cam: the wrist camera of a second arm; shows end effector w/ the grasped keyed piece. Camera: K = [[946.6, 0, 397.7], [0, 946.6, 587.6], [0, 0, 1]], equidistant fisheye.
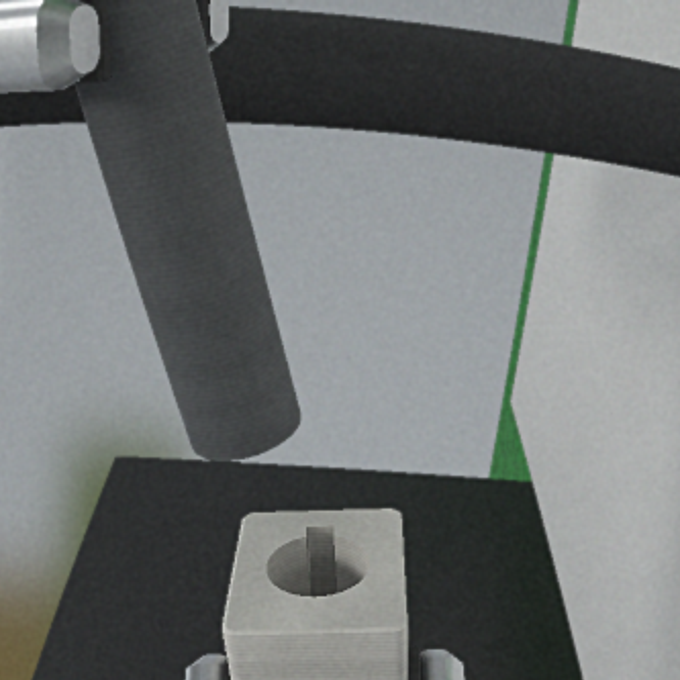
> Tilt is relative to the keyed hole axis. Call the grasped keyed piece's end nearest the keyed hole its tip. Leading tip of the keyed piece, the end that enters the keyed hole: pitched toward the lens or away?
Away
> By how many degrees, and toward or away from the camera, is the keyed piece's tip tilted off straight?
2.4 degrees, away from the camera.
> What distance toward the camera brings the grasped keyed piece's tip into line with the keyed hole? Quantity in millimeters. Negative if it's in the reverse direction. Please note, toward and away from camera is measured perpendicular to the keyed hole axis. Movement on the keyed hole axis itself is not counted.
-2.2
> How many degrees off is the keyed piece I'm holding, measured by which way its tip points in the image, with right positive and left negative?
9.3°
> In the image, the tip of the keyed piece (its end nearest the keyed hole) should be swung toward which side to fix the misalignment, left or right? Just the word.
left
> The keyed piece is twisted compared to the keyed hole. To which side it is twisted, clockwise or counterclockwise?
Clockwise
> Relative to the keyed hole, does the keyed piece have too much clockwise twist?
Yes.
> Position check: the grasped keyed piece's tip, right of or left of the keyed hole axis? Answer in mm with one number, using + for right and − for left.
-6.7
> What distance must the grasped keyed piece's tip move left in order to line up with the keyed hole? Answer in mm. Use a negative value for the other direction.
-6.7
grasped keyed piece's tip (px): [245, 428]
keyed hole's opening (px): [317, 564]
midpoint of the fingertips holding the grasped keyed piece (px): [159, 24]
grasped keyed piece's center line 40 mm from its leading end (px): [141, 66]
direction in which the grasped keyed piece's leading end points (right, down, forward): [0.17, 0.74, 0.65]
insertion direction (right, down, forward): [0.01, 0.79, 0.61]
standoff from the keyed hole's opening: 20.6 mm
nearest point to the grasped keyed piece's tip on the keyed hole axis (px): [306, 413]
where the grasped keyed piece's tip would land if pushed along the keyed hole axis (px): [263, 581]
